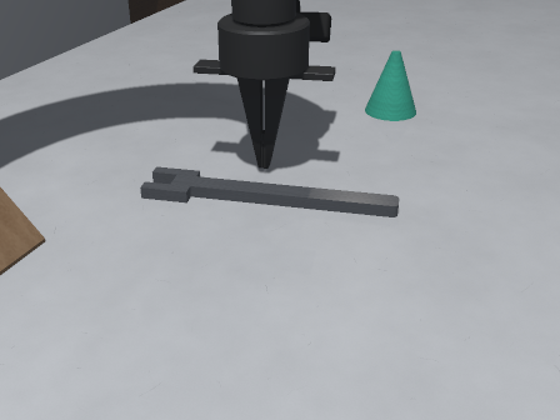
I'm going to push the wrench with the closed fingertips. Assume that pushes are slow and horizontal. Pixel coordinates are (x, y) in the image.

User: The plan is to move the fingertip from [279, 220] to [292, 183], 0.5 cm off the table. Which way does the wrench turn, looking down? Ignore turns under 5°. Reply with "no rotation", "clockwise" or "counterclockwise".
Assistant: counterclockwise
